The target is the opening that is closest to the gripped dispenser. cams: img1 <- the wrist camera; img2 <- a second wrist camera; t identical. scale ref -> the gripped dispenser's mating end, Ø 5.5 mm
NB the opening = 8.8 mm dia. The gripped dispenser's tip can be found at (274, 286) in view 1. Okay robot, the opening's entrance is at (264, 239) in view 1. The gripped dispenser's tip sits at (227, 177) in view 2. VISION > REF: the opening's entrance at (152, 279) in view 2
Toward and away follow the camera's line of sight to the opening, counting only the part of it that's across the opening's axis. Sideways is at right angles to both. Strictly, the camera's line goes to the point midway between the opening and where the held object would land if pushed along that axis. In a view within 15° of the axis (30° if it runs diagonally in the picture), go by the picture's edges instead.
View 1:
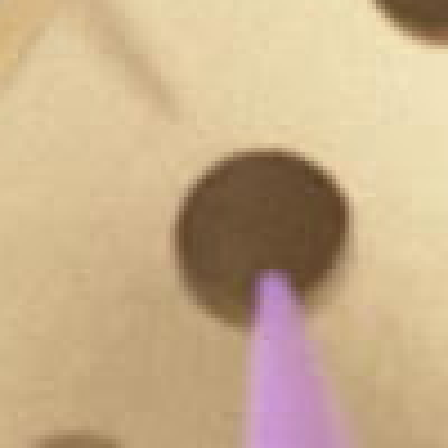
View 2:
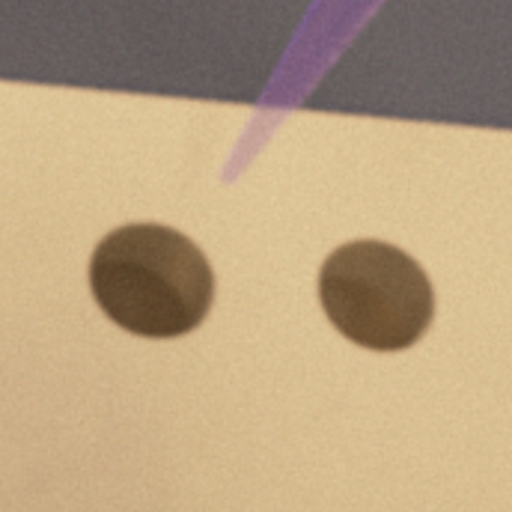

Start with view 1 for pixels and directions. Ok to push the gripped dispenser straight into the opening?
Yes. It's lined up and straight, so push it straight in.
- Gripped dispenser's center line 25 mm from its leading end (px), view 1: (296, 435)
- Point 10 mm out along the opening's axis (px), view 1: (271, 287)
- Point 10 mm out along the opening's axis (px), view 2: (200, 208)
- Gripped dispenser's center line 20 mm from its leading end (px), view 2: (339, 11)
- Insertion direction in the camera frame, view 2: [-0.45, 0.54, 0.71]
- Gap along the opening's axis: 13.5 mm
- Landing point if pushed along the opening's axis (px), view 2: (162, 274)
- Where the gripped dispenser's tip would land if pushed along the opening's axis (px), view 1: (265, 223)
